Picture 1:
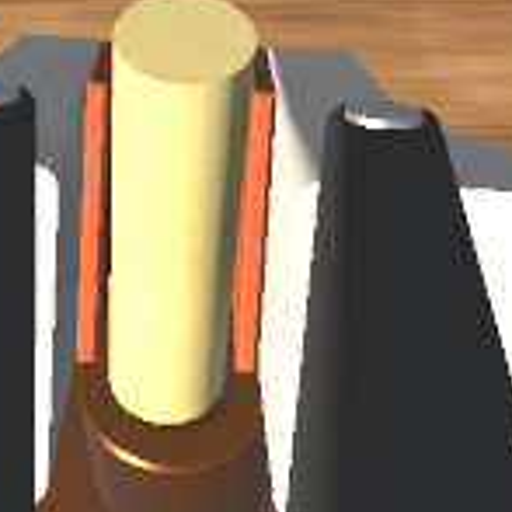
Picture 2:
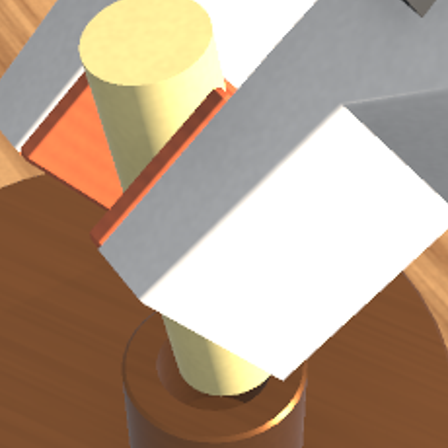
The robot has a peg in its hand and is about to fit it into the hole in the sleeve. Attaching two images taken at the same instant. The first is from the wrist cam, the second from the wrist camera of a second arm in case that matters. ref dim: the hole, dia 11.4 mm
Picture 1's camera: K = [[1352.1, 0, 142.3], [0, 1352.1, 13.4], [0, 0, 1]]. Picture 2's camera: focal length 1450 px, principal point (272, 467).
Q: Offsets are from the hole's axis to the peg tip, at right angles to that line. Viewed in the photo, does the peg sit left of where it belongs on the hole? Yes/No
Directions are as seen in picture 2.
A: No

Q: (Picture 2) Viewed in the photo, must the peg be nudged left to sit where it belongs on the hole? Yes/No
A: Yes

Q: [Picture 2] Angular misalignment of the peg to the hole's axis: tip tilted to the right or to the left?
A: right

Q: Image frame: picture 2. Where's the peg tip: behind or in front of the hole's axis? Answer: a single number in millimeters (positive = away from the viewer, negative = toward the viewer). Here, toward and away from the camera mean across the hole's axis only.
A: -0.2
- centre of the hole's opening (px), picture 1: (177, 374)
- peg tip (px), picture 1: (166, 374)
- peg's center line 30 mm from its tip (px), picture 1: (179, 131)
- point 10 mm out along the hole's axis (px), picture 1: (172, 315)
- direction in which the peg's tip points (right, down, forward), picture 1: [-0.02, 0.78, 0.63]
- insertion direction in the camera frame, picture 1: [0.07, 0.69, 0.72]
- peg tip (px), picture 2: (228, 353)
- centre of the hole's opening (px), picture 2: (214, 363)
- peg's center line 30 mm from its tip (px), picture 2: (169, 128)
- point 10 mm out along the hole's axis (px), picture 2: (213, 298)
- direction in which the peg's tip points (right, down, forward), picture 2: [0.13, 0.54, 0.83]
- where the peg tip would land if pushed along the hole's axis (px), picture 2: (228, 364)
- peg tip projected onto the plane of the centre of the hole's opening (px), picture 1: (167, 384)
